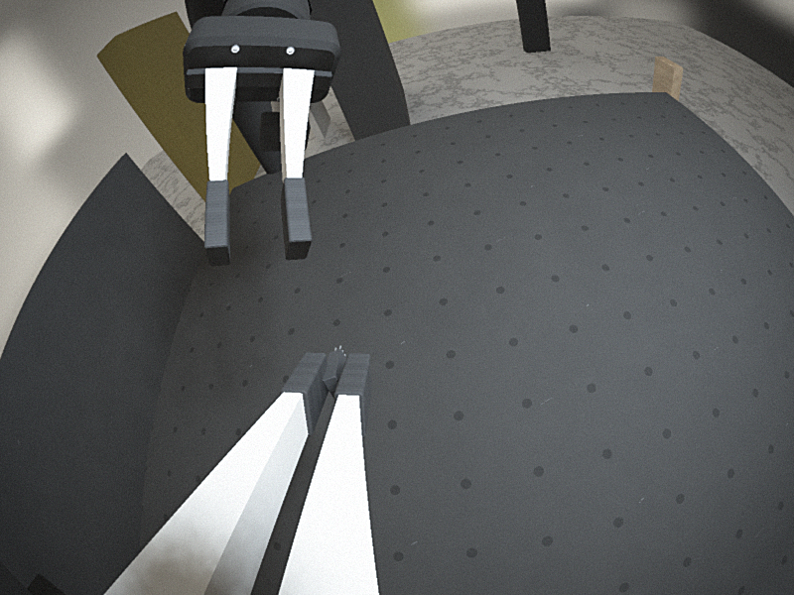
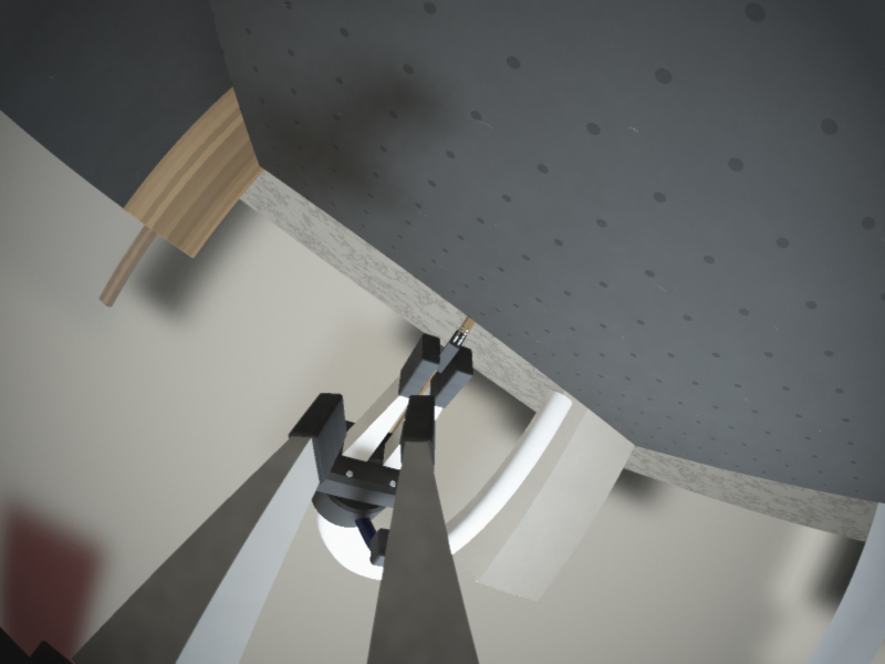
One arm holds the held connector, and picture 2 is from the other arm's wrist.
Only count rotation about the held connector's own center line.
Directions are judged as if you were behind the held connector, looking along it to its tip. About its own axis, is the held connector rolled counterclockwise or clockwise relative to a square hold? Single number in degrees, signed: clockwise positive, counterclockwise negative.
-22
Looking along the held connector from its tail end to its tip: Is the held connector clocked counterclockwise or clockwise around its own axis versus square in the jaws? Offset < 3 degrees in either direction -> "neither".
Counterclockwise
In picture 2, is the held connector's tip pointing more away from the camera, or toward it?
Toward
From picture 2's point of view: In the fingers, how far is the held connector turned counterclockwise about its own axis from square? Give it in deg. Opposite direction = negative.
-22
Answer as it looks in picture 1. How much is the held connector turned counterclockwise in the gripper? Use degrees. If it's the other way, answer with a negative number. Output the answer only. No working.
+22
